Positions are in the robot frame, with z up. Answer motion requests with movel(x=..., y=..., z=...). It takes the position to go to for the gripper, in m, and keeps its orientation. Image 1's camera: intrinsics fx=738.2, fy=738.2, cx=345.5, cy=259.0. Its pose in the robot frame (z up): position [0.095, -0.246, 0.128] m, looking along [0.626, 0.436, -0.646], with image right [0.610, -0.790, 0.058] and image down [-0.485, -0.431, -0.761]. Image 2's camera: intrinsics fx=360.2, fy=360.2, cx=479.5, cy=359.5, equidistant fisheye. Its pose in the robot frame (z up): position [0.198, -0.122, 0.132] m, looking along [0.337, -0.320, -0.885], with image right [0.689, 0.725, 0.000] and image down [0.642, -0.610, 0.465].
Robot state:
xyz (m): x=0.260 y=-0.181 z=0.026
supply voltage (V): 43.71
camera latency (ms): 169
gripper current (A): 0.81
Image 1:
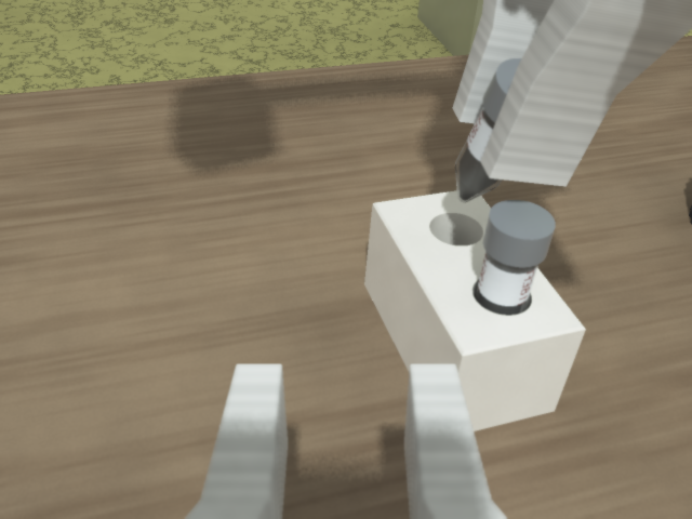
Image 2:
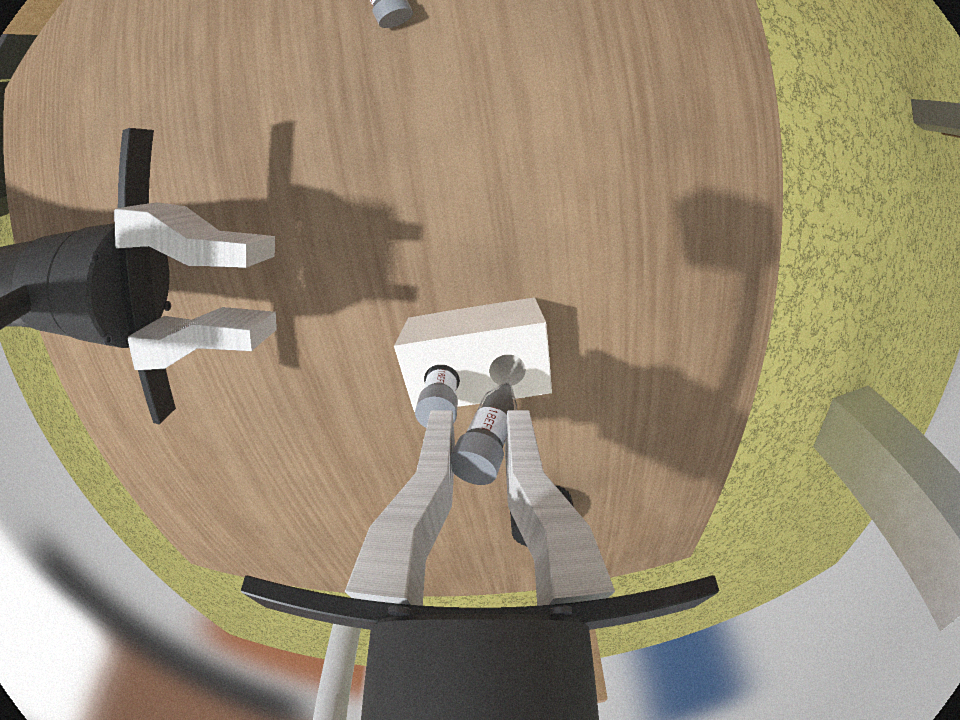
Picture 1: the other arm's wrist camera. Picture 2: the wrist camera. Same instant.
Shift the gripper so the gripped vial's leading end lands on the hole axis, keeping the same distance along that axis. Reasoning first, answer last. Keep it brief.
Now at x=0.260 y=-0.181 z=0.026
Move by x=0.001 y=0.001 z=0.000
x: 0.260 + 0.001 = 0.261
y: -0.181 + 0.001 = -0.180
z: 0.026 + 0.000 = 0.026
Final answer: movel(x=0.261, y=-0.180, z=0.026)
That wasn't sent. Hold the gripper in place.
movel(x=0.260, y=-0.181, z=0.026)
